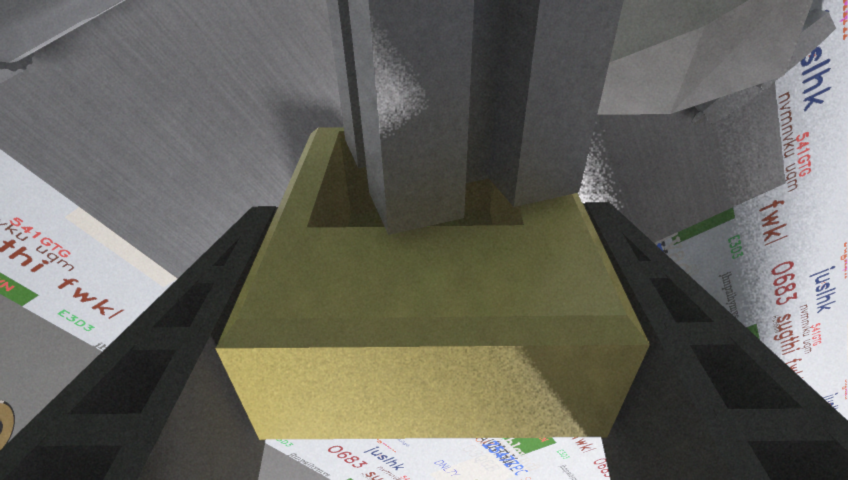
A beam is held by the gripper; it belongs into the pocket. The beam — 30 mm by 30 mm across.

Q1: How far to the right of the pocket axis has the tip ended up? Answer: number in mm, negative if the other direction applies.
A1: +6
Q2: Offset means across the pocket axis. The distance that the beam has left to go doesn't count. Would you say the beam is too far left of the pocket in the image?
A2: No
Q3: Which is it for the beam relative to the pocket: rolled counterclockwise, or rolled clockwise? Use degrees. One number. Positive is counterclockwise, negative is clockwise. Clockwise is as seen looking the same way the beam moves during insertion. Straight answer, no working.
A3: +19.0
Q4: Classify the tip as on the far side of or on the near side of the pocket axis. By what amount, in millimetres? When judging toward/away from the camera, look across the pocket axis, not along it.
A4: 0 mm
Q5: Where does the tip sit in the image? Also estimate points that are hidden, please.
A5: [450, 163]
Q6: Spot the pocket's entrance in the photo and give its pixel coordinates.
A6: [416, 170]
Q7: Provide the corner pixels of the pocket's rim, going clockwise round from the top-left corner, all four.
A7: [339, 131], [497, 128], [524, 225], [306, 227]
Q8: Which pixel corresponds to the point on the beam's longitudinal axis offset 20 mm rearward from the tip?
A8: [453, 38]
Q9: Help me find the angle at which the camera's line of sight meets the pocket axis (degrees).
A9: 59.5°
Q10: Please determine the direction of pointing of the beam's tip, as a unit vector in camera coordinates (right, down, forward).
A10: [0.02, 0.78, 0.62]
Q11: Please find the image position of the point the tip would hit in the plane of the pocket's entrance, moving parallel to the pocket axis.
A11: [450, 170]
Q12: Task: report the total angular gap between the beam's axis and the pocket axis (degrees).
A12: 0.0°
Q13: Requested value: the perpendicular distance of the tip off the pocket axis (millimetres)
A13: 6 mm
